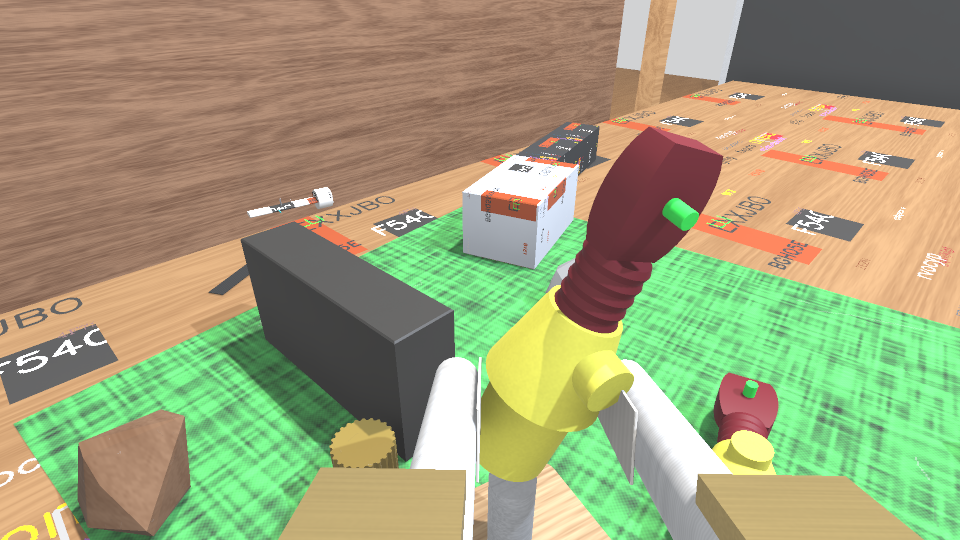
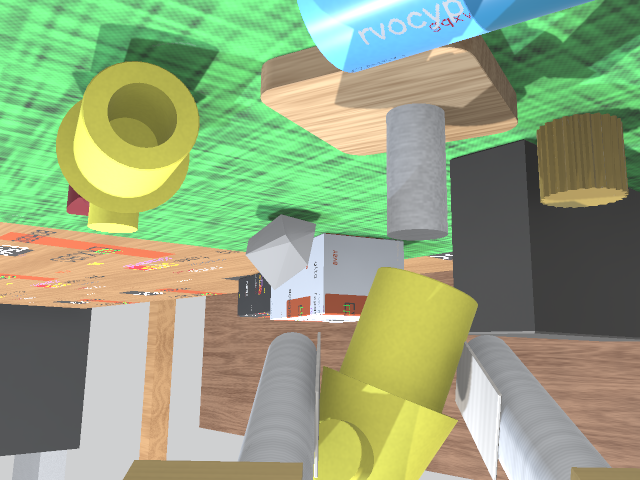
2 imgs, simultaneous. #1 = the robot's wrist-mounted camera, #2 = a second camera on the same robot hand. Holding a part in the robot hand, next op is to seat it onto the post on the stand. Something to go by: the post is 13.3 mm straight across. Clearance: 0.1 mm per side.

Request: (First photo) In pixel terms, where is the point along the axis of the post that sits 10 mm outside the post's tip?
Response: (514, 452)

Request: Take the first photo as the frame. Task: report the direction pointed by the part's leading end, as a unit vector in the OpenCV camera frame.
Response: [-0.36, 0.80, 0.48]

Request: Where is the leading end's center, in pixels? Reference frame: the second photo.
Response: (427, 286)

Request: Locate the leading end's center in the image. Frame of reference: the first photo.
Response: (505, 444)

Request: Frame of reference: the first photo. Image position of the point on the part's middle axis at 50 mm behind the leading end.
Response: (592, 299)

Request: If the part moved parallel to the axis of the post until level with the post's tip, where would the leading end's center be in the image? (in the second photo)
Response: (426, 236)

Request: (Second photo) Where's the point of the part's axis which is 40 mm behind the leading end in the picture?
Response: (363, 465)

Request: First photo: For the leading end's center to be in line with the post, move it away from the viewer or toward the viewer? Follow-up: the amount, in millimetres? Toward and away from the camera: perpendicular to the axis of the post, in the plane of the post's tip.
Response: toward, 1.7 mm

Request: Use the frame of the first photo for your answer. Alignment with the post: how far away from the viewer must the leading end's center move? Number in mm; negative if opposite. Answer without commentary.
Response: -1.7

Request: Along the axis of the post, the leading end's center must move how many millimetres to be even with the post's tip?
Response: 11.2 mm

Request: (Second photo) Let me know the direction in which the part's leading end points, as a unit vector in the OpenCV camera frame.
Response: [0.37, -0.91, 0.19]

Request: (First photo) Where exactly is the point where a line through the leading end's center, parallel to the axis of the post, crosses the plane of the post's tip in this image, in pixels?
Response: (504, 472)

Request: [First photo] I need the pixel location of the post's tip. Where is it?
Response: (512, 478)

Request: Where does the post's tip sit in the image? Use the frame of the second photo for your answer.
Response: (417, 235)

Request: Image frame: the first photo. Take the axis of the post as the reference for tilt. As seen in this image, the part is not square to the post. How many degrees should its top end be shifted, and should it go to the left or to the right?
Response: 21 degrees, to the left

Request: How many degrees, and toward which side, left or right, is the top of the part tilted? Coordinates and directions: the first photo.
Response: 21 degrees, right

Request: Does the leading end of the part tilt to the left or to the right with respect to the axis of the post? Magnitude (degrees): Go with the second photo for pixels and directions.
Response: right, 20°

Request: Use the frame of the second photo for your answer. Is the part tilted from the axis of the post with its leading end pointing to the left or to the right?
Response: right
